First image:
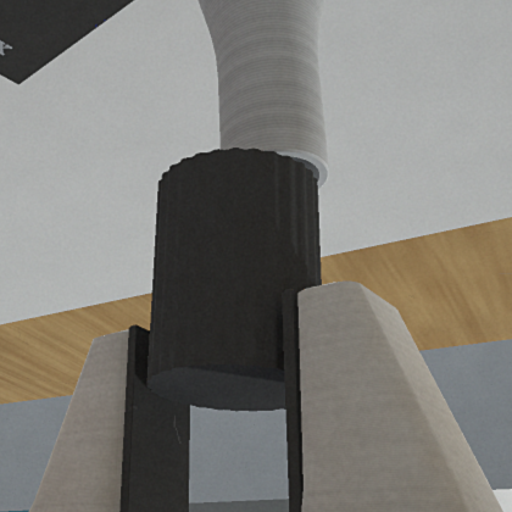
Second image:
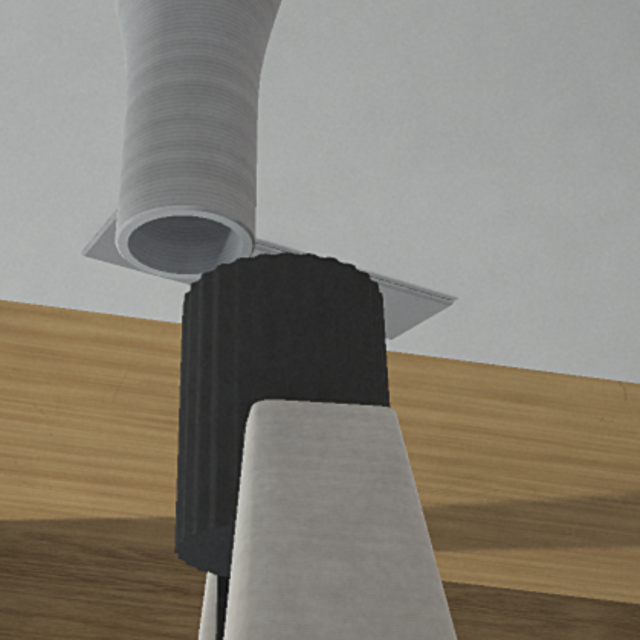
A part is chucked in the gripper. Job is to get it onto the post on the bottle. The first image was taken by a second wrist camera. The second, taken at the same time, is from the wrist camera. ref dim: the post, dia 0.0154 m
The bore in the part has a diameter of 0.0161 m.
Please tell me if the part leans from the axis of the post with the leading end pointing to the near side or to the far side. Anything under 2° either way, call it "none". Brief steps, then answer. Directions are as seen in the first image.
If it were straight, the part would be seen about 60° from end-on
It's seen about 61° from end-on
Its tail end leans 61 - 60 = 1° to the far side, so its leading end points to the near side
Answer: none

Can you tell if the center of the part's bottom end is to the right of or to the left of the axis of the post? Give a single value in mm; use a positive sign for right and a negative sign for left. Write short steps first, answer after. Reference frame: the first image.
Leading end at (236, 189), post at (274, 179)
Gap along the axis ≈ 6.6 mm
Pushed straight on, it lands at (234, 148)
Its miss has a component of 38.4 px left
Scale that way ≈ 7.24 px/mm
Offset = 38.4 / 7.24 = 5.3 mm
Answer: -5.3

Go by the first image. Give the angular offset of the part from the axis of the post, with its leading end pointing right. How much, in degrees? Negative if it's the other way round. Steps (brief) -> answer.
Leading end at (236, 189)
20 mm back along its center line: (234, 330)
If it were straight, that would be at (242, 330)
The difference has a component of 7.6 px left
At about 8.24 px/mm, that's 7.6 / 8.24 = 0.9 mm
Its tail end leans asin(0.9 / 20) = 3° that way, so its leading end points right
Answer: 3

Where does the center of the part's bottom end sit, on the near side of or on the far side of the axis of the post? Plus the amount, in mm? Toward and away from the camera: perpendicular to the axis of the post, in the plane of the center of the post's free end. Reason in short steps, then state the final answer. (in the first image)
The first image: leading end at (236, 189), post at (274, 179)
The second image: leading end at (281, 305), post at (184, 246)
Let g be the gap along the axis, d the offset away from the first image's camera, and s the offset to the right in the first image
s ≈ -5.3 mm
In the first image it looks 0.9 mm out along the axis: 0.86 g + 0.51 d + 0.01 s = 0.9
In the second image it looks 10.6 mm across the axis (right is positive): -0.84 d - 0.55 s = 10.6
Solving: g = 6.5 mm, d = -9.1 mm
Answer: near side, 9.1 mm
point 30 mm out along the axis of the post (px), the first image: (288, 378)
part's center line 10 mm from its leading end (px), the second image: (282, 390)
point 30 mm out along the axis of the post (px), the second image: (171, 510)
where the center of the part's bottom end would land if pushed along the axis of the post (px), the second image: (281, 252)

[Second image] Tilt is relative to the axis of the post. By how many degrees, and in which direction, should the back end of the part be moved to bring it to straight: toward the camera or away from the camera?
3°, away from the camera

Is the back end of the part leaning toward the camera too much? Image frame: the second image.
Yes
